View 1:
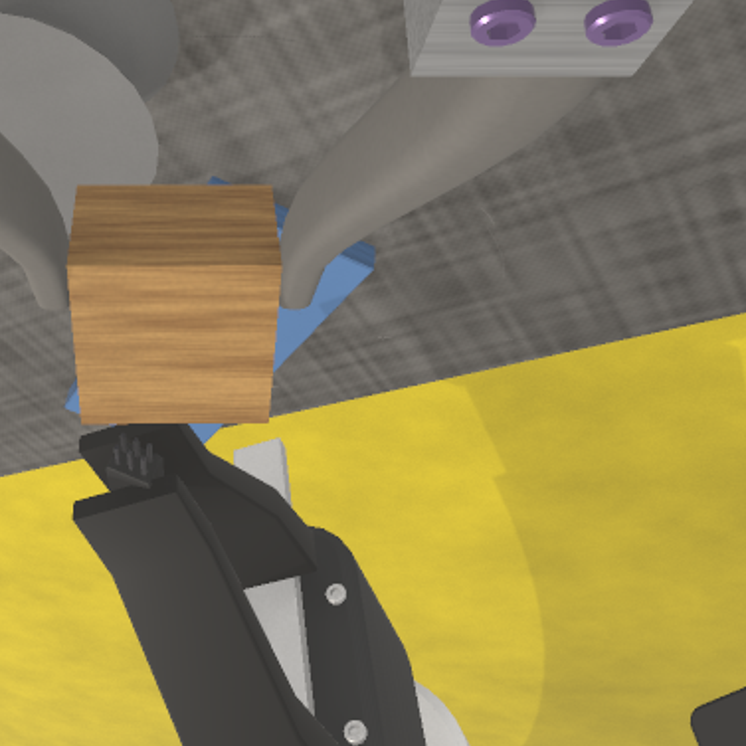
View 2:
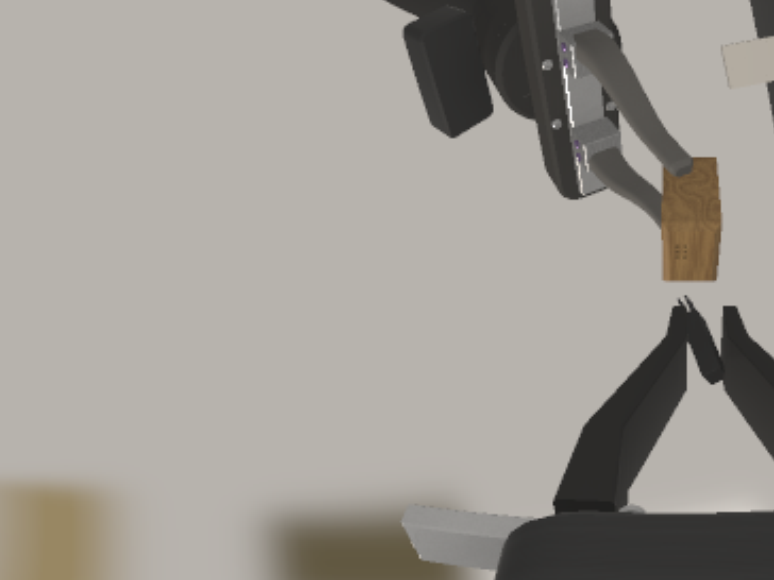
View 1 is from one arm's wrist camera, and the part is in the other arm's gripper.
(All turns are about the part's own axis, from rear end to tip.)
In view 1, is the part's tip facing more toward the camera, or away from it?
toward
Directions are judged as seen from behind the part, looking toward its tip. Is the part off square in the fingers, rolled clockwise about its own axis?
no
